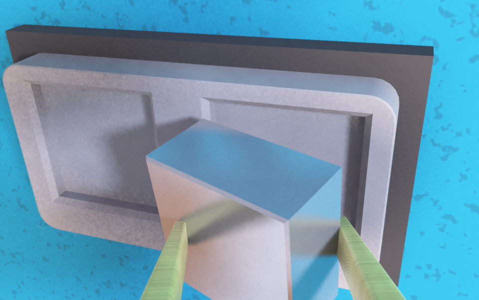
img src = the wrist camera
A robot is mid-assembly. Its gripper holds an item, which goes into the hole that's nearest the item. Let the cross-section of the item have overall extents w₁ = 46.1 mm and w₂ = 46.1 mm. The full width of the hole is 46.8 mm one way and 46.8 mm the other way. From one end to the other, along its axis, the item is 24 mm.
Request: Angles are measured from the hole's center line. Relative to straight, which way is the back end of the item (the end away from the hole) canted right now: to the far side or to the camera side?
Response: Far side
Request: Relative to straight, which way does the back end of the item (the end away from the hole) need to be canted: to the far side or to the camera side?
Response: Camera side
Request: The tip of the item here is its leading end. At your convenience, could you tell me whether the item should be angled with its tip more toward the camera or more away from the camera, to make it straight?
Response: Away
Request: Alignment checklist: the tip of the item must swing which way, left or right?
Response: left
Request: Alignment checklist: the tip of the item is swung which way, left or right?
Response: right
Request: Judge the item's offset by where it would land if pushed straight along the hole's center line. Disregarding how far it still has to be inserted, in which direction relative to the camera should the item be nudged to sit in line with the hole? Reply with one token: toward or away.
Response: toward
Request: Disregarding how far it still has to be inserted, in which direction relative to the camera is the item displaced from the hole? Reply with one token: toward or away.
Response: away
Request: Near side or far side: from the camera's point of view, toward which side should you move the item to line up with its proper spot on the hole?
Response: Near side
